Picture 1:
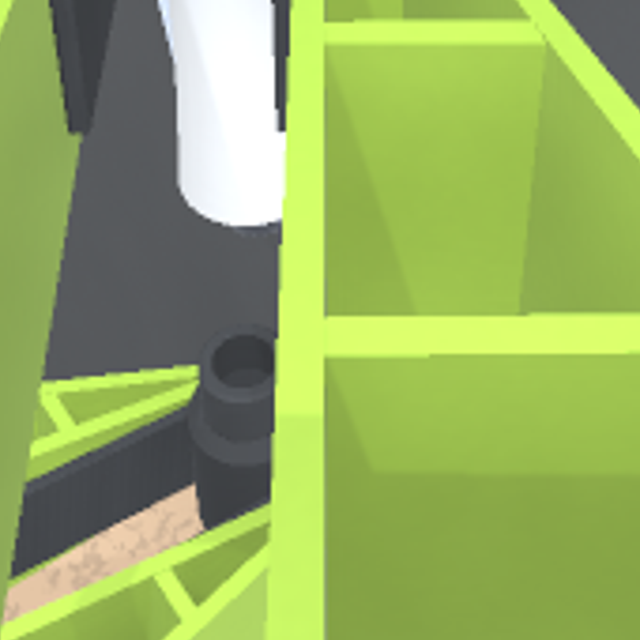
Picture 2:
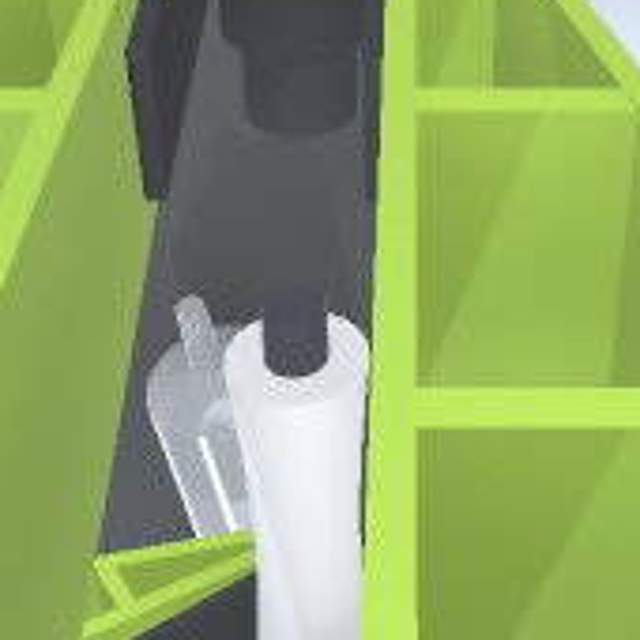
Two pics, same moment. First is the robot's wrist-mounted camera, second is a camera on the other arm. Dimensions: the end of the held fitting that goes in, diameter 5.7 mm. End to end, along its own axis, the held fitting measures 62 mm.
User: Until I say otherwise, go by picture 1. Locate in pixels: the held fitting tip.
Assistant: (258, 212)
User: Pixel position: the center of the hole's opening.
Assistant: (243, 359)
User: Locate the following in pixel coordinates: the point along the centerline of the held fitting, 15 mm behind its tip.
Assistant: (241, 84)
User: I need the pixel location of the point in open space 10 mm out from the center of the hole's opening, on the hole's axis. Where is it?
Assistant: (238, 289)
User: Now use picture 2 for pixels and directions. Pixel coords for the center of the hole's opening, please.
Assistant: (301, 110)
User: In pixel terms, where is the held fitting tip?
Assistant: (293, 304)
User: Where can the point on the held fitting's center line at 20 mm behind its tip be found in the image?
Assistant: (305, 491)
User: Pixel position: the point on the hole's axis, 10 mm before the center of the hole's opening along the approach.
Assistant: (305, 217)
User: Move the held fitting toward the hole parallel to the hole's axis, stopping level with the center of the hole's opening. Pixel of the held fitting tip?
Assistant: (285, 98)
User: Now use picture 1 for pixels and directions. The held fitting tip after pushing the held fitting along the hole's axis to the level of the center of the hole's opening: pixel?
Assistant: (268, 359)
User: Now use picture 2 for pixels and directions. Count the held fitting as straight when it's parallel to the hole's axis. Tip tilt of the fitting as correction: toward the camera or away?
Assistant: As correction, the tip should be tilted 2° toward the camera.
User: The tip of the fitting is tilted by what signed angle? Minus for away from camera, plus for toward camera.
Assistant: -2°
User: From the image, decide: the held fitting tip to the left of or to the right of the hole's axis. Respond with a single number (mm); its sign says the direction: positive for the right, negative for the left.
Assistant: -1.2
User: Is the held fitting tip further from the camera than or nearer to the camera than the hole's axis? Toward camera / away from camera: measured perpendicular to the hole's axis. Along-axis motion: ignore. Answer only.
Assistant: further
